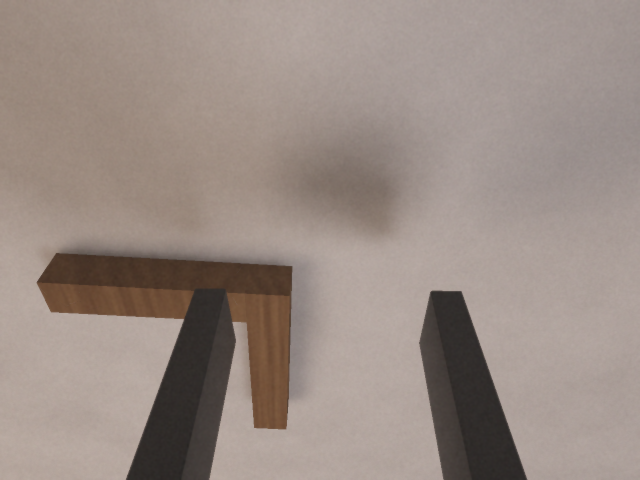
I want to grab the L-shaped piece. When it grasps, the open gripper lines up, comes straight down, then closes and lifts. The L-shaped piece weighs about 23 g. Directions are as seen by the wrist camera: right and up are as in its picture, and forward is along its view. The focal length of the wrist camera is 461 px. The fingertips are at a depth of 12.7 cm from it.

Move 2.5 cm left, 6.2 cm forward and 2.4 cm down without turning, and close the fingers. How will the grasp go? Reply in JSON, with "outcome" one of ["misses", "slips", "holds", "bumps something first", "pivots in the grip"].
{"outcome": "holds"}

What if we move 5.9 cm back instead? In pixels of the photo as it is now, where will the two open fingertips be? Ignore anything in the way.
[155, 382] and [514, 387]

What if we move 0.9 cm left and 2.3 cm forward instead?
[218, 304] and [381, 306]

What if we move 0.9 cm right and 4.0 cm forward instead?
[277, 298] and [423, 299]

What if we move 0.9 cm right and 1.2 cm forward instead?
[269, 310] and [445, 312]

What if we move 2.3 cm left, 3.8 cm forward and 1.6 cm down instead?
[187, 345] and [335, 346]

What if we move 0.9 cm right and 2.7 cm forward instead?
[272, 303] and [431, 305]

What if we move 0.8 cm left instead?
[201, 316] and [394, 318]
